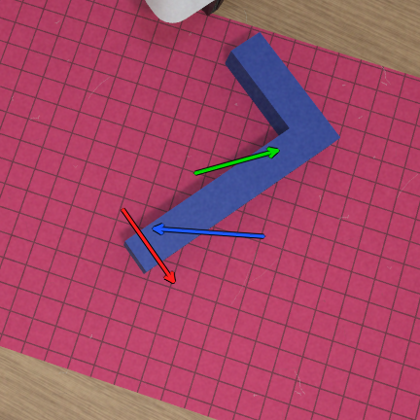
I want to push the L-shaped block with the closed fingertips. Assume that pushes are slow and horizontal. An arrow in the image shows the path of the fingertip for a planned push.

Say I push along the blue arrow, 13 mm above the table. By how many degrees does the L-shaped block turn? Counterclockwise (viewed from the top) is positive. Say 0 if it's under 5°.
-13
